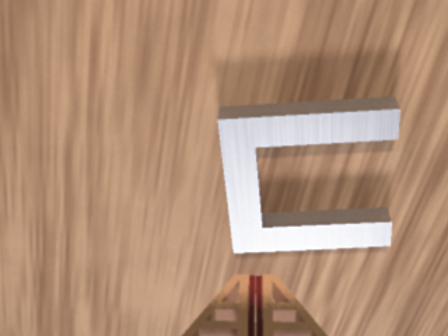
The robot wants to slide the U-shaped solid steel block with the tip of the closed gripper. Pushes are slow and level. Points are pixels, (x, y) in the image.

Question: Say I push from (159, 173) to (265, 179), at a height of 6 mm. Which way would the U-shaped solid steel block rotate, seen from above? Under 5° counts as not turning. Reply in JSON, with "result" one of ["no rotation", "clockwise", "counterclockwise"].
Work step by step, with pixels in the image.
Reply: In the image, it goes mostly right.
The center of mass is at (293, 180).
The push's line passes through the center of mass.
Pushing right, through the center of mass, slides it with almost no turn.
Answer: {"result": "no rotation"}
